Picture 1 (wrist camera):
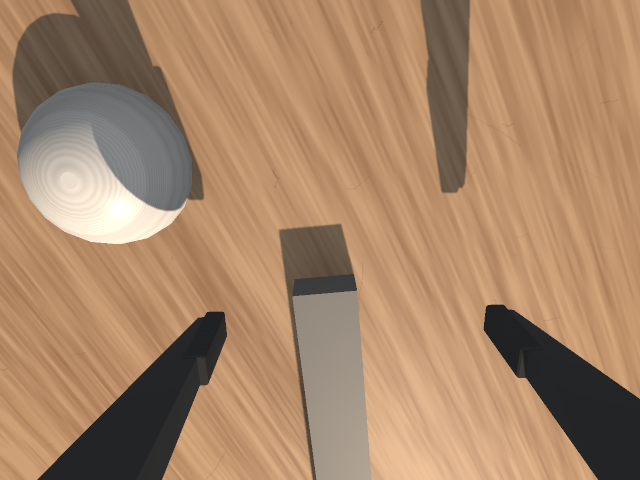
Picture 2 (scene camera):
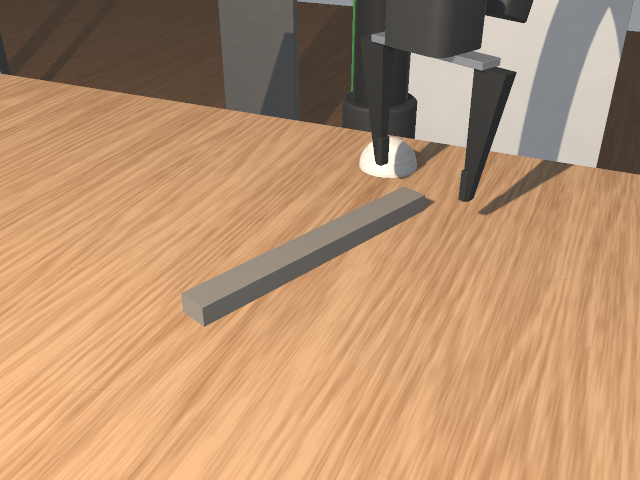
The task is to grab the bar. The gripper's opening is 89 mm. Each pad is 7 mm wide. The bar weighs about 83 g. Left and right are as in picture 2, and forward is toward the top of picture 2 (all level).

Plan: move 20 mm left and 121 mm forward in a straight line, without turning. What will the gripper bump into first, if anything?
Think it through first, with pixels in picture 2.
Path of the gripper's tip: [421, 180] to [386, 130]
Height above the table: 30 mm to 30 mm
Nothing is in the way.
Answer: Nothing
